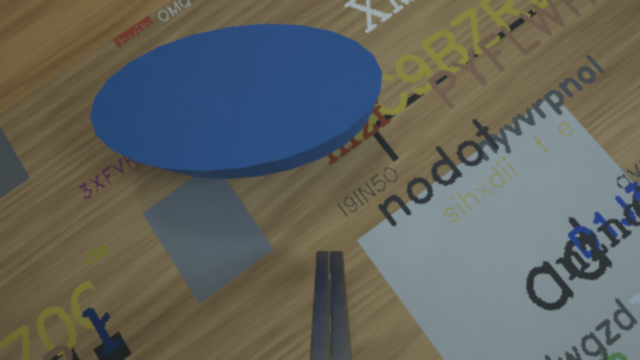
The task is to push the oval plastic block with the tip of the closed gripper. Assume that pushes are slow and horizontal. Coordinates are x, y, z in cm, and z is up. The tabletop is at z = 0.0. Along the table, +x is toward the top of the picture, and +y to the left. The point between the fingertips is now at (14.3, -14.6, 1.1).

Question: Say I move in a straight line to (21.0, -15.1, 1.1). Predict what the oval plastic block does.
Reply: It slides, and turns counterclockwise by about 25° (seen from above).

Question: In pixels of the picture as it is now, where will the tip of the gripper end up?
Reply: (342, 83)
